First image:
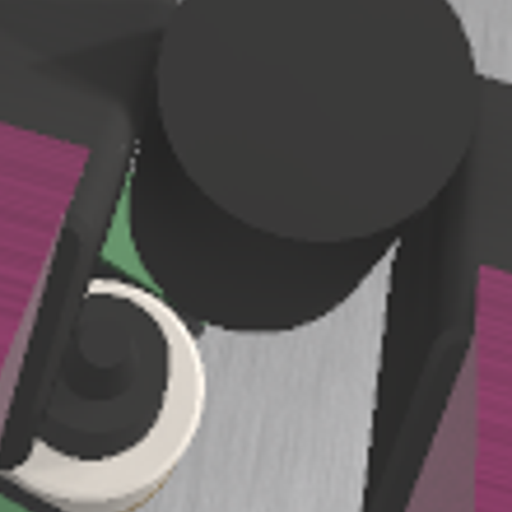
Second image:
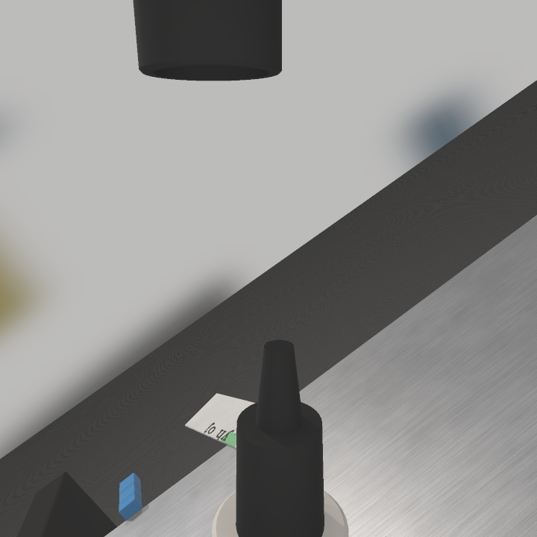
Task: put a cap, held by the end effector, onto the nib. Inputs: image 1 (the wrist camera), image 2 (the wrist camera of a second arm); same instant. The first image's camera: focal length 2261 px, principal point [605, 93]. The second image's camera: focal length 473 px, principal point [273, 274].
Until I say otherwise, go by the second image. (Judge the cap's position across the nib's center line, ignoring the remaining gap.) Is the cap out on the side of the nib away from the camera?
Yes

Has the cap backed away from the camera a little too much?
Yes
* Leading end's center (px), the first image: [257, 207]
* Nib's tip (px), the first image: [104, 342]
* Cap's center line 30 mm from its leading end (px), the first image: [318, 87]
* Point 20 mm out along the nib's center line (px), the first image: [116, 298]
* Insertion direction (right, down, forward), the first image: [-0.25, 0.25, 0.94]
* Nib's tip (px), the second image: [278, 346]
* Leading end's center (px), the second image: [211, 73]
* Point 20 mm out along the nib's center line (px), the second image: [277, 182]
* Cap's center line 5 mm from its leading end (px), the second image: [209, 25]
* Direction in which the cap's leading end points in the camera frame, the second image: [0.01, 0.96, 0.29]
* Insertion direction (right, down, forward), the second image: [0.01, 0.96, 0.29]
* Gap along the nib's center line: 32 mm
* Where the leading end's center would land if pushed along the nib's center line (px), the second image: [222, 330]
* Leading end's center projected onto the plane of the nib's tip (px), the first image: [215, 291]
